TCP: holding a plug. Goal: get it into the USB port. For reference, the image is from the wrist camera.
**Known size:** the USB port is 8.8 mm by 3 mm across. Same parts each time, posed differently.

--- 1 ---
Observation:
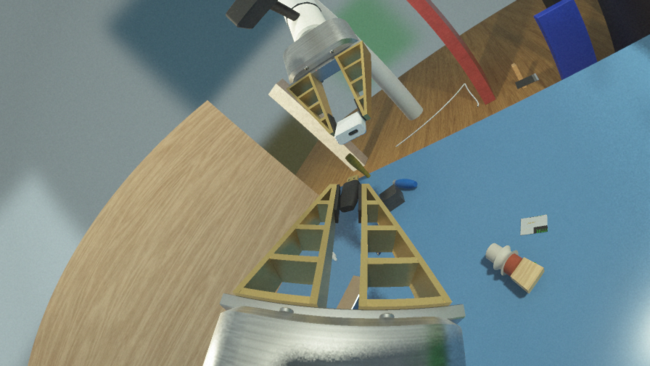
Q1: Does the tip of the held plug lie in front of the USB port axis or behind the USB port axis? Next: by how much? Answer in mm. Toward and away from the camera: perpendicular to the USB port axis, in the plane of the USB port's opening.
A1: 1.9 mm behind
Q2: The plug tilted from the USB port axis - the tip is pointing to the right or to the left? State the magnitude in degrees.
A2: 6° right
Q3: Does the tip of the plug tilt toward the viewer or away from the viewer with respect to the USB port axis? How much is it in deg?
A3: 3° toward
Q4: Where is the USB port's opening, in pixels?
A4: [353, 132]
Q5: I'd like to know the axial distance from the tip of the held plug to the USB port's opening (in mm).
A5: 63.6

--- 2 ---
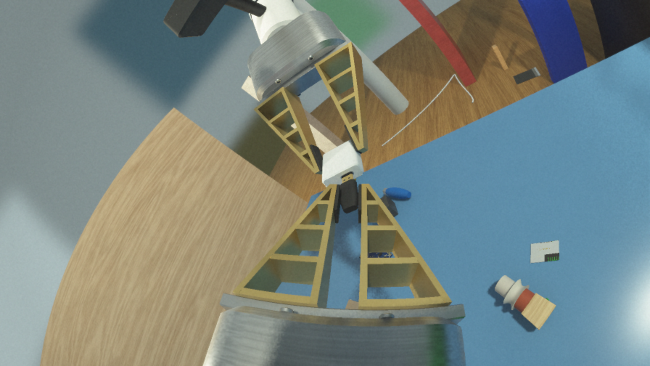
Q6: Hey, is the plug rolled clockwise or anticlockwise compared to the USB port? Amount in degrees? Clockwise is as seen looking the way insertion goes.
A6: 0°
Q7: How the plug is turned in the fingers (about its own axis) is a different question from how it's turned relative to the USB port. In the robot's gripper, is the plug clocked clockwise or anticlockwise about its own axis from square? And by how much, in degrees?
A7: 28° anticlockwise
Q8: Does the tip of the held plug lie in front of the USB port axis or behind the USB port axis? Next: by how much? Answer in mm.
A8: 0.1 mm in front
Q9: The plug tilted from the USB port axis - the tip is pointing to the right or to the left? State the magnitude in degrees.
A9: 0°
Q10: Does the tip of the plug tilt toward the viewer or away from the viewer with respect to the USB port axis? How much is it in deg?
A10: 0°
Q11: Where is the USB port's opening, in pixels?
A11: [347, 175]
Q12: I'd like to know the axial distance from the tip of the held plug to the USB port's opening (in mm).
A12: 1.7

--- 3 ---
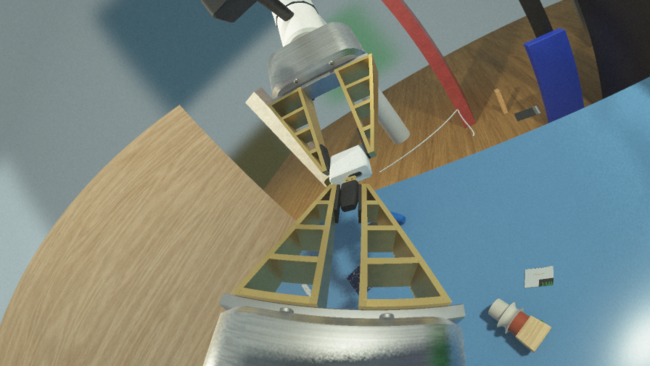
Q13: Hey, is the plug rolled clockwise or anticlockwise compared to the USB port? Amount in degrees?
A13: 1° clockwise
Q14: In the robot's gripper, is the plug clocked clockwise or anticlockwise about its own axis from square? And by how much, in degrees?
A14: 20° anticlockwise
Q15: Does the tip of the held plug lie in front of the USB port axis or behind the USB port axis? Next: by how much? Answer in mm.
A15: 0.7 mm behind
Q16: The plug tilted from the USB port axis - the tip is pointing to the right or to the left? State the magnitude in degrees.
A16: 4° right
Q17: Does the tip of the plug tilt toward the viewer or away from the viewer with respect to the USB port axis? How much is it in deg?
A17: 3° toward
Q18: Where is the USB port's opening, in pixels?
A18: [355, 175]
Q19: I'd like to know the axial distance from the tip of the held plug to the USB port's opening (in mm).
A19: 1.5

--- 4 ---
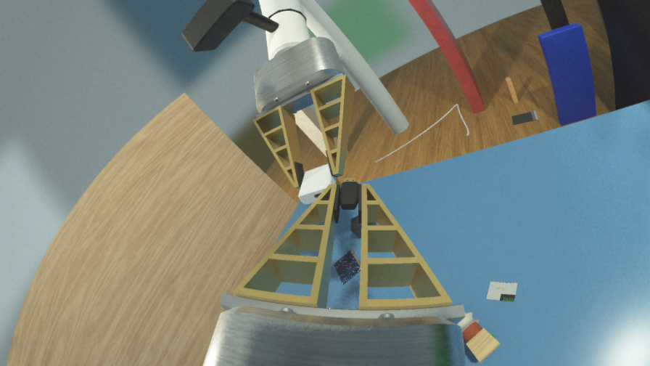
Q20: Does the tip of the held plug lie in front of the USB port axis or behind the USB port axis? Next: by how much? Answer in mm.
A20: 27.3 mm in front
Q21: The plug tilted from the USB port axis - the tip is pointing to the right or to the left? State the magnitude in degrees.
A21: 2° right
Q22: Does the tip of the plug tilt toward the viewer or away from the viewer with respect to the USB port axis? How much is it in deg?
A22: 7° away
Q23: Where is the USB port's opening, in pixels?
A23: [319, 195]
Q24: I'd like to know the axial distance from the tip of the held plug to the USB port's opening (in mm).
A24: 9.2

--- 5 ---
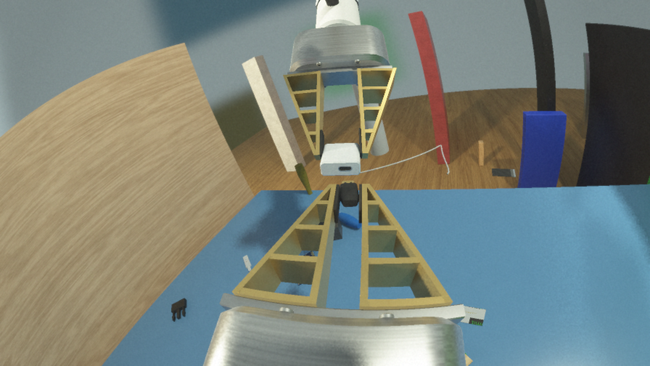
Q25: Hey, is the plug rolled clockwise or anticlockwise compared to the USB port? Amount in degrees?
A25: 0°
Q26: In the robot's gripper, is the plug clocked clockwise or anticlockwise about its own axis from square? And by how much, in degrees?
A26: 1° anticlockwise
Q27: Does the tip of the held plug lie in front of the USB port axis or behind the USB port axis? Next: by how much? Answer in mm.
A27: 2.9 mm behind
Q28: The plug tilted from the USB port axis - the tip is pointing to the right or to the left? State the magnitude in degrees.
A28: 3° left
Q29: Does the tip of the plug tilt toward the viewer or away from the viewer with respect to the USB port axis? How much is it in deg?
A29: 10° away
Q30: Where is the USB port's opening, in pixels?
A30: [345, 168]
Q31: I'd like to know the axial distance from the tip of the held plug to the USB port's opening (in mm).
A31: 12.4
